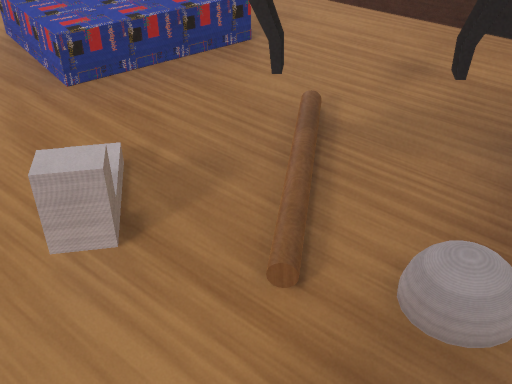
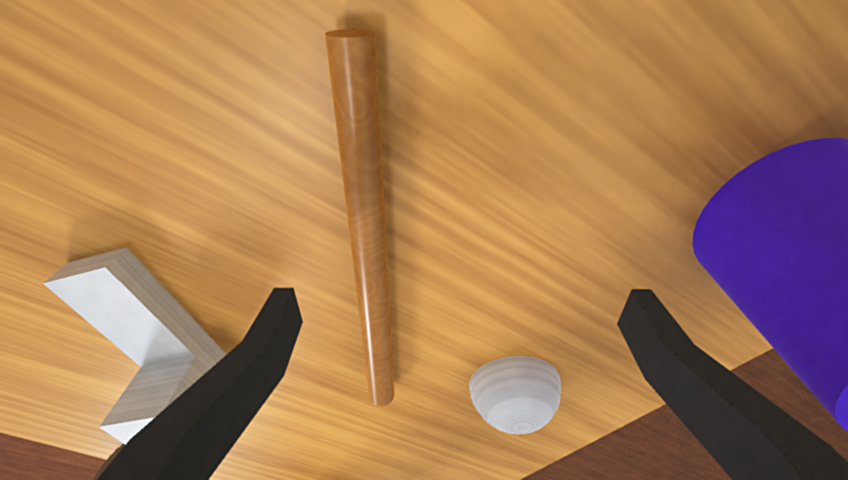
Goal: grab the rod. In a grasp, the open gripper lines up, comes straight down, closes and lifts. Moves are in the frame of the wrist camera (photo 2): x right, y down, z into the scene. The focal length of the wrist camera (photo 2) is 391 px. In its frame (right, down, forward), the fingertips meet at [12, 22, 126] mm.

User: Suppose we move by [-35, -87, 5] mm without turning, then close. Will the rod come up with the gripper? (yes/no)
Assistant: yes

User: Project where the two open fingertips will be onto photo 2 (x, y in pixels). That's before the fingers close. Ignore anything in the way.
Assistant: [199, 45] and [509, 44]

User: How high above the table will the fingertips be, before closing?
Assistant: 6 mm
